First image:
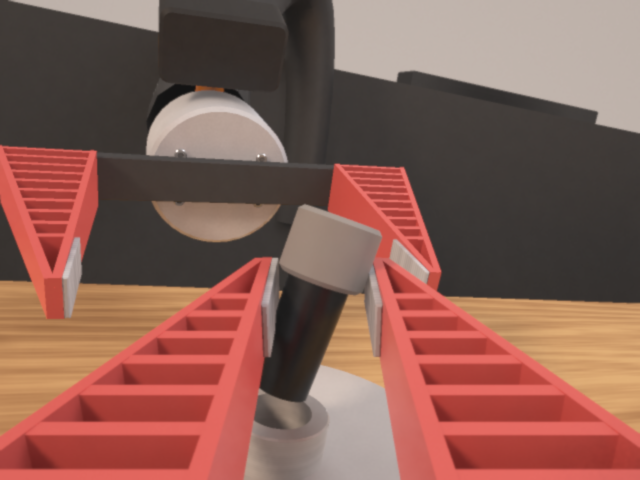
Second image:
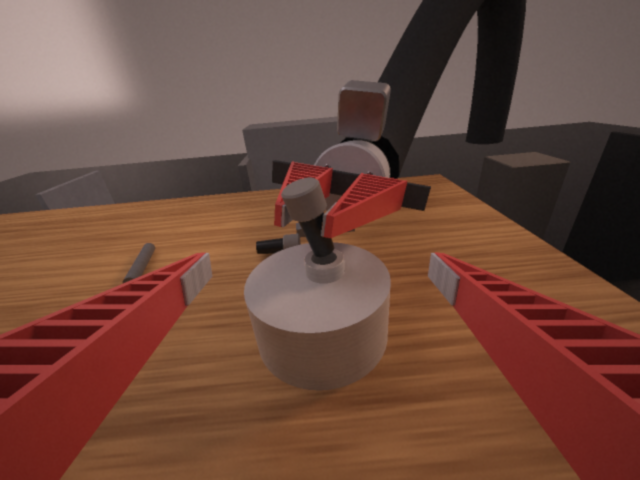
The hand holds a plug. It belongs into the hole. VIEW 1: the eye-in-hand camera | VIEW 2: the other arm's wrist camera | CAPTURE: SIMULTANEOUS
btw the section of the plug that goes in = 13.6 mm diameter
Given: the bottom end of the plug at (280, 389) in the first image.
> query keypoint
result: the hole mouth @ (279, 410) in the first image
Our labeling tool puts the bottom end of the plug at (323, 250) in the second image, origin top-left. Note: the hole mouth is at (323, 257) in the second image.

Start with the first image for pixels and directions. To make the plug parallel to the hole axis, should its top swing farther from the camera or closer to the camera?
Closer
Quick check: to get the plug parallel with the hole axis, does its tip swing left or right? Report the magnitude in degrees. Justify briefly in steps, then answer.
Tip at (280, 389)
30 mm back along its center line: (327, 258)
If it were straight, that would be at (301, 255)
The difference has a component of 26.8 px right
At about 4.77 px/mm, that's 26.8 / 4.77 = 5.6 mm
Its top leans asin(5.6 / 30) = 11° that way, so its tip points left
Final answer: Right, 11°
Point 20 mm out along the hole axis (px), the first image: (292, 324)
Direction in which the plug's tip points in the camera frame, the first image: [-0.34, 0.94, 0.03]
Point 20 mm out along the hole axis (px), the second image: (321, 225)
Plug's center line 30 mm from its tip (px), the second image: (305, 203)
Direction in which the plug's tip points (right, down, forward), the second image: [0.30, 0.78, 0.55]
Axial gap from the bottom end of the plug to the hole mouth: 4.9 mm
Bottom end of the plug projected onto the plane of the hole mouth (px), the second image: (324, 257)
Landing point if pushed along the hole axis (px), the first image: (277, 409)
